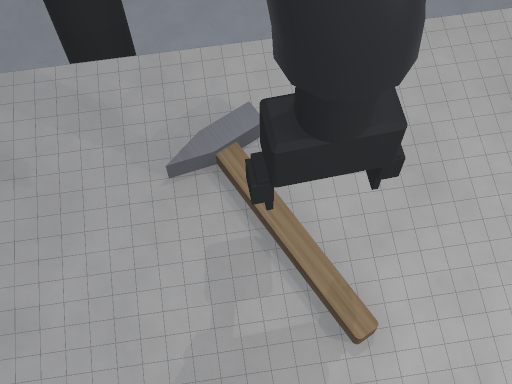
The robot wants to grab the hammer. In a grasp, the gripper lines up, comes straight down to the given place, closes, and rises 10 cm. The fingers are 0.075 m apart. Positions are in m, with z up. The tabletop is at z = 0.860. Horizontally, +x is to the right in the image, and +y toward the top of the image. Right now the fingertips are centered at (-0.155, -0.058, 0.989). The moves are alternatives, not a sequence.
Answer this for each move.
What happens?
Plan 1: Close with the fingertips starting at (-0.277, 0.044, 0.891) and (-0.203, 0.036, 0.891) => The fingers miss it, and close on air.
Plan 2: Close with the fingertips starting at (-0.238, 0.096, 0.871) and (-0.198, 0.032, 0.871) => It's held firmly, and lifts cleanly.
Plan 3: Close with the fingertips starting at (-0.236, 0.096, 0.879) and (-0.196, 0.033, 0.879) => It's held firmly, and lifts cleanly.
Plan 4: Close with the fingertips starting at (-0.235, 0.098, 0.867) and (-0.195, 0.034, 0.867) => It's held firmly, and lifts cleanly.
